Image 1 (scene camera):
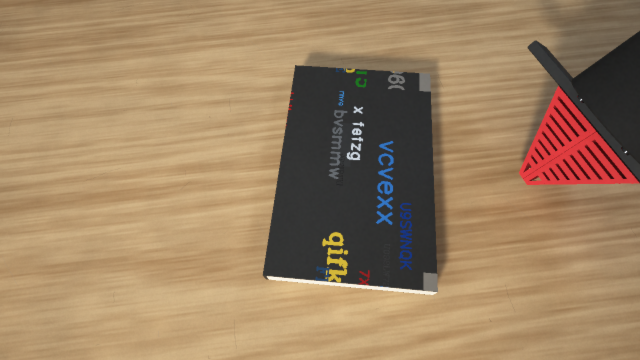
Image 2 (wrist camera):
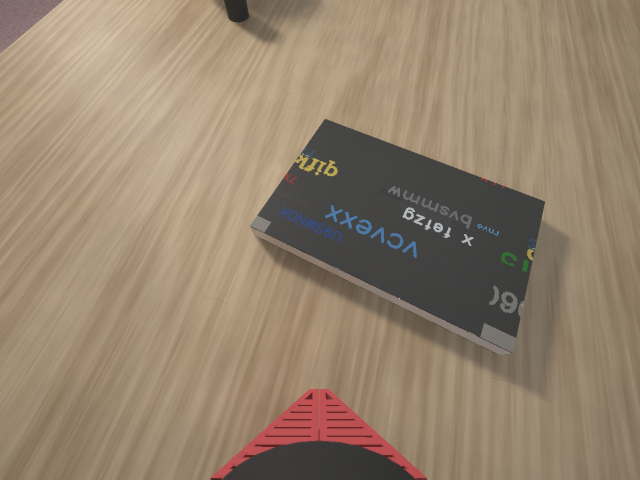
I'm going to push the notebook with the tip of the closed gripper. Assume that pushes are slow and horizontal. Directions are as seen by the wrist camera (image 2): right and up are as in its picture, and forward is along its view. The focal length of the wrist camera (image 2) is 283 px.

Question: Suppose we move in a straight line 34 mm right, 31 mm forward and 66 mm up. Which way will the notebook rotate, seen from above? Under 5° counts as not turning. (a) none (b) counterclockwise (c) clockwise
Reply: a

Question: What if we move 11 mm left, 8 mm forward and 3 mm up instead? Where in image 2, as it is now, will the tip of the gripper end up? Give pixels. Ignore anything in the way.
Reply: (296, 378)
